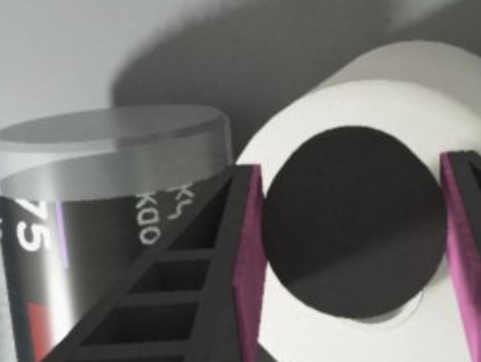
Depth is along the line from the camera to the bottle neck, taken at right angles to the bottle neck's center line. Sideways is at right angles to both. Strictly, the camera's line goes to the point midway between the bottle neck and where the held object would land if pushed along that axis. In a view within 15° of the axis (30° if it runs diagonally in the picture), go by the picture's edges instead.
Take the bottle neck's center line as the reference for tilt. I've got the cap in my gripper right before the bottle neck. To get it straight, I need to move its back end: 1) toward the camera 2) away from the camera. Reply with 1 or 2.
2
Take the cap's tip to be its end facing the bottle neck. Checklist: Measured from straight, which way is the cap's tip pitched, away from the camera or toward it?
The tip is pitched 11° away from the camera.
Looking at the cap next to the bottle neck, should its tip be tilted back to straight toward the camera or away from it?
Its tip should be tilted back toward the camera.
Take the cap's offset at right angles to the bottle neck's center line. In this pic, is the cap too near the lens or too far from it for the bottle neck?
Too near
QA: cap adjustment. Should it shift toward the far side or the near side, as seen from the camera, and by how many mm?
Far side, 15.1 mm
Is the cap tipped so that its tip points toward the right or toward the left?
Its tip points toward the left.
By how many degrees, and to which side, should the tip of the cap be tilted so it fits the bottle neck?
5° to the right
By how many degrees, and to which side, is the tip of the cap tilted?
5° to the left
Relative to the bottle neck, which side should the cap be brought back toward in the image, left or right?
Right
